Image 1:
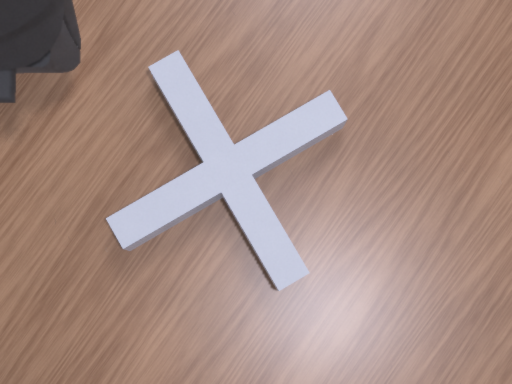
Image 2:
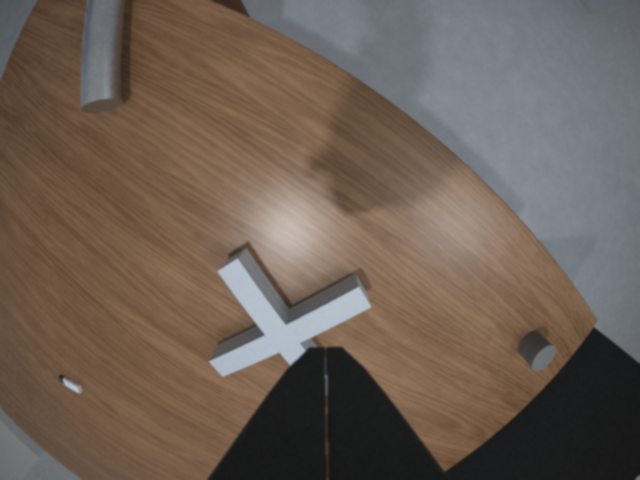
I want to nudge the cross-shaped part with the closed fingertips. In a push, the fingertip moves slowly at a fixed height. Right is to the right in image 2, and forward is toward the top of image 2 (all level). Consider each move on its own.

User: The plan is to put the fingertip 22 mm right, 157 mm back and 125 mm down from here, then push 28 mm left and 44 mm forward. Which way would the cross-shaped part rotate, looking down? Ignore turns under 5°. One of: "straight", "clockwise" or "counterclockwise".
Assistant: straight

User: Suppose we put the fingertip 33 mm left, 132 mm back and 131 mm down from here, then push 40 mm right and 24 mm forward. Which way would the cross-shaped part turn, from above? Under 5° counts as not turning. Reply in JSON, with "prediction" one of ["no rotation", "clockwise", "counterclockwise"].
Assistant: {"prediction": "counterclockwise"}

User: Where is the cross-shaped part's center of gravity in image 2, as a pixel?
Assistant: [284, 330]

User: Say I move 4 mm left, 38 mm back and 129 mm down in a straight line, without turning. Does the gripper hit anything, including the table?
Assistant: Yes

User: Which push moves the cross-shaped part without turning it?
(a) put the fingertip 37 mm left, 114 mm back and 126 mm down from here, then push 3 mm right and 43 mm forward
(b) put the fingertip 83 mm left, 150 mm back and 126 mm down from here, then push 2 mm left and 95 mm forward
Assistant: (a)

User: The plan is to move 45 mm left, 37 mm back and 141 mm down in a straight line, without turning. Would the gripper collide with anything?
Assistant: Yes.

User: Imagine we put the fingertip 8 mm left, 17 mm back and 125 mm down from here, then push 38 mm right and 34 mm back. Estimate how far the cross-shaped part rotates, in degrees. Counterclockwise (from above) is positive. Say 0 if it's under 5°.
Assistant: -23

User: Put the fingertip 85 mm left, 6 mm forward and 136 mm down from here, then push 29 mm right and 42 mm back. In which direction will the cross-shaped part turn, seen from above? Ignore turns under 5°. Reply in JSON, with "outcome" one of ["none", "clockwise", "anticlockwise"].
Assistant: {"outcome": "none"}

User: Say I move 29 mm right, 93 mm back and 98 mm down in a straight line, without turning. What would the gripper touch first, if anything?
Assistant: Nothing

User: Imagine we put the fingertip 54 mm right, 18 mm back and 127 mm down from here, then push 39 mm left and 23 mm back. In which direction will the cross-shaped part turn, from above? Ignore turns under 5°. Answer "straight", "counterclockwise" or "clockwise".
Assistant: straight

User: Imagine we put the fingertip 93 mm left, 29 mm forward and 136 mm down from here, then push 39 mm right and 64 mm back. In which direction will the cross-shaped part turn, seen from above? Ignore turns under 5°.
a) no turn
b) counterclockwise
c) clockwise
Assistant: a

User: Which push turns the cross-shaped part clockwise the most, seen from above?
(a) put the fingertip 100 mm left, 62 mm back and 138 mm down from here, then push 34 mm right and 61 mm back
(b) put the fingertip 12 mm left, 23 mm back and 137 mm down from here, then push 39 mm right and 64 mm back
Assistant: (b)
